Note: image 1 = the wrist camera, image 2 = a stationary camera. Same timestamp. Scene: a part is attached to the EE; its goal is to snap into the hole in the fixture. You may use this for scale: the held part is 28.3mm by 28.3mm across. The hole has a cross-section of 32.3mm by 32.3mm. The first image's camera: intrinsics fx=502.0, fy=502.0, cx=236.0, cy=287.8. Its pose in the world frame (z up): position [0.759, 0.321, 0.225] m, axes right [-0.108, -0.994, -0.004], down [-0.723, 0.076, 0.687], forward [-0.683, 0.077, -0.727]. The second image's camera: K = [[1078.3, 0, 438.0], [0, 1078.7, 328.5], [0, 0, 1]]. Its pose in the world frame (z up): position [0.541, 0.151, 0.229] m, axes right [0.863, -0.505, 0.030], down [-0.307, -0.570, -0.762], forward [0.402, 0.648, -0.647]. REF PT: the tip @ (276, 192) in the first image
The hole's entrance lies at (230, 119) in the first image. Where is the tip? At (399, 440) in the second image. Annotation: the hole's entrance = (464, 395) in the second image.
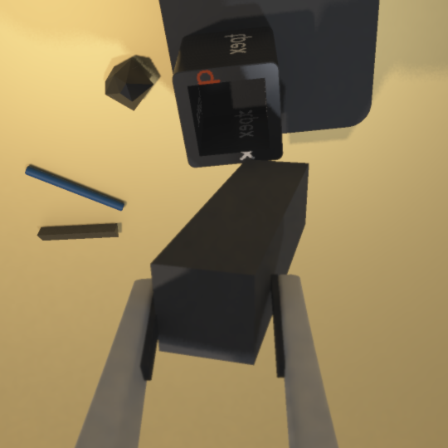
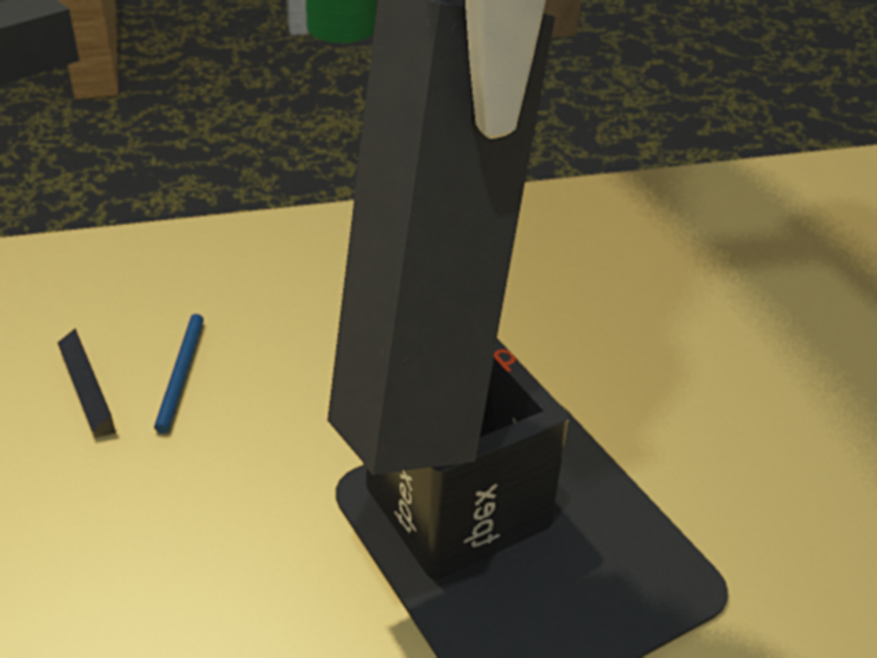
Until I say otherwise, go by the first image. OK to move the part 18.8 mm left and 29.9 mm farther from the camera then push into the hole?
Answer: Not yet. That move goes the wrong way. Tilt the part's back end 13 degrees right and 15 degrees farther from the camera, pivoting on its tip. Twist it 4 degrees counterclockwise, as seen from its back end. Move the part 18.8 mm left and 29.9 mm closer to the camera. Then push it straight in.
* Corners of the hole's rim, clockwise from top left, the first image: (187, 86), (265, 77), (270, 149), (199, 156)
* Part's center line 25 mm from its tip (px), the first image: (265, 211)
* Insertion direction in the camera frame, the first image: [0.00, -0.69, 0.73]
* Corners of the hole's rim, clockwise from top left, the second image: (387, 379), (482, 344), (544, 411), (444, 451)
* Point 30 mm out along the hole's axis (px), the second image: (470, 313)
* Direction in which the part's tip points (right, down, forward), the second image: [-0.15, 0.92, 0.36]
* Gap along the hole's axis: 12.8 mm
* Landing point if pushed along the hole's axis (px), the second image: (399, 474)
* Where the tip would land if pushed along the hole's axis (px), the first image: (274, 177)
